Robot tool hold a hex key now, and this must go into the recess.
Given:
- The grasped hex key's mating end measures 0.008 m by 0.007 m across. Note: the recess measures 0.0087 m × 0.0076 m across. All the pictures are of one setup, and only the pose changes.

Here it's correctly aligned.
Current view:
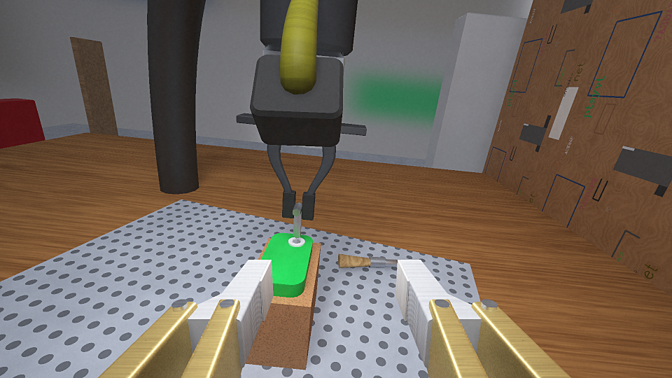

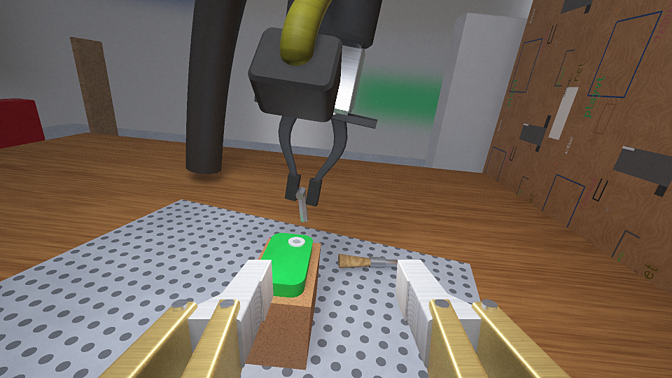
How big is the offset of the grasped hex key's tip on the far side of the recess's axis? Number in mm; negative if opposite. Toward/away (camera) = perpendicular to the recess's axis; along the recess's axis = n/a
12
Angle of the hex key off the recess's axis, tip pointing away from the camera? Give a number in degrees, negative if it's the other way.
-1
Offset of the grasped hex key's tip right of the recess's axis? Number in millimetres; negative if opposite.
6
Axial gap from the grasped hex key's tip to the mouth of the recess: 17 mm
